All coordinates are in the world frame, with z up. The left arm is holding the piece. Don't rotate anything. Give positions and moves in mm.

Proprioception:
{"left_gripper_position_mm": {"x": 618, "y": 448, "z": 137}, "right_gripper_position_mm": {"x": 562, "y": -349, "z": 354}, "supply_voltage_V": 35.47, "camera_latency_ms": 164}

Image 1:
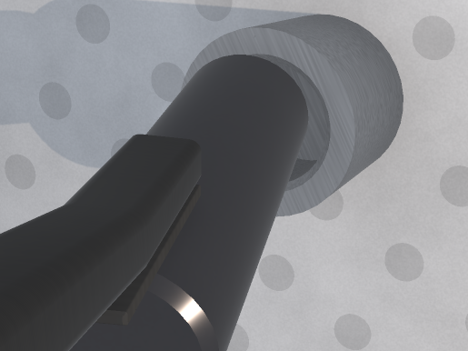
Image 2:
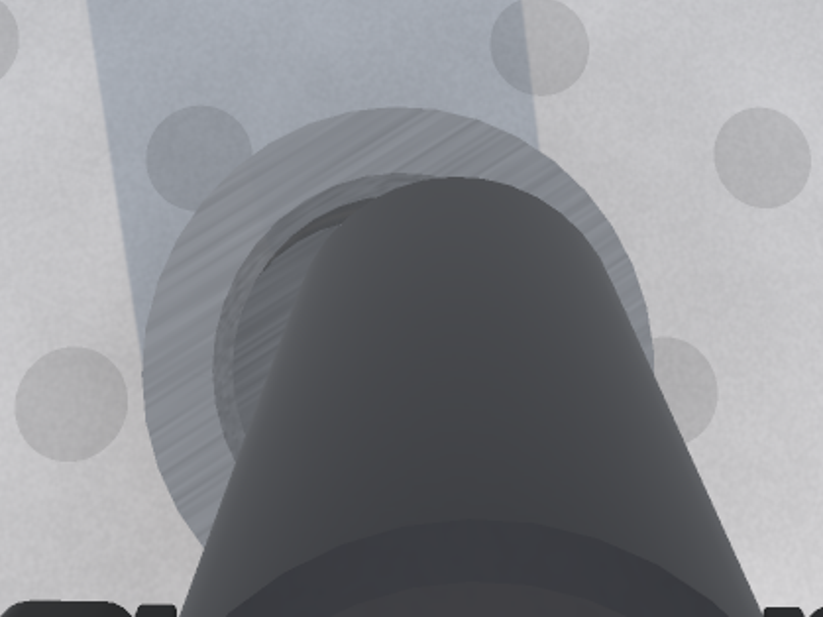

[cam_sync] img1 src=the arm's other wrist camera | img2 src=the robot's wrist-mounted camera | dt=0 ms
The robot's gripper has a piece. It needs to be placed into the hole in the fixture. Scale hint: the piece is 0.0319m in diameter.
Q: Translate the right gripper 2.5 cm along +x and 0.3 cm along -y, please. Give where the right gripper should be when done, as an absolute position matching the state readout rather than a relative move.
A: {"x": 587, "y": -352, "z": 354}
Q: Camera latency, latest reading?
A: 164 ms
